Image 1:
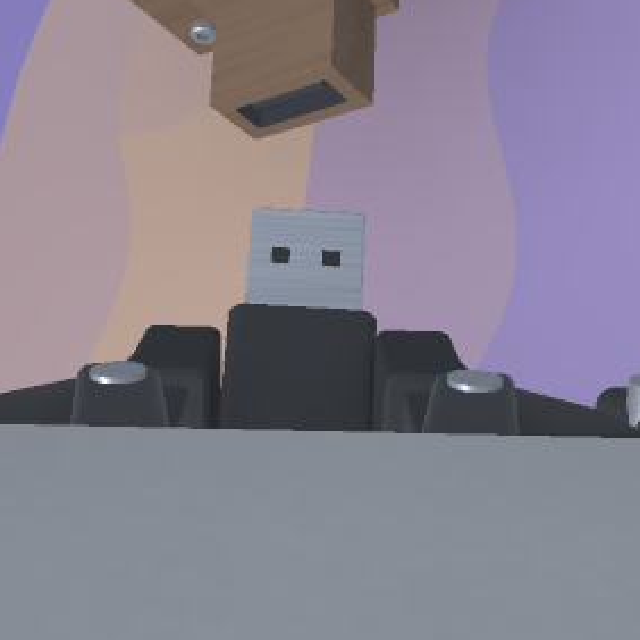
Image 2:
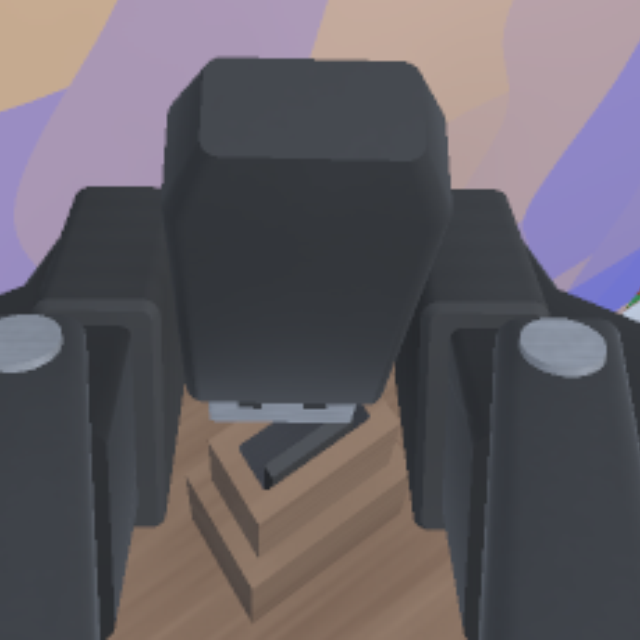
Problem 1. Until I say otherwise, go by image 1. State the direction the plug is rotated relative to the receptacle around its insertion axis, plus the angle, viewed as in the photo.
clockwise, 34°
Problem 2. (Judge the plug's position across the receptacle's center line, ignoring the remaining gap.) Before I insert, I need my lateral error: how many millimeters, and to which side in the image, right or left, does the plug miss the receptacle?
3 mm, right
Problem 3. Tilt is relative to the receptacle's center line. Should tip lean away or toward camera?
toward
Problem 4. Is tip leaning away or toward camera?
away
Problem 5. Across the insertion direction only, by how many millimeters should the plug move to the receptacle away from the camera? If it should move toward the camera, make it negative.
+2 mm
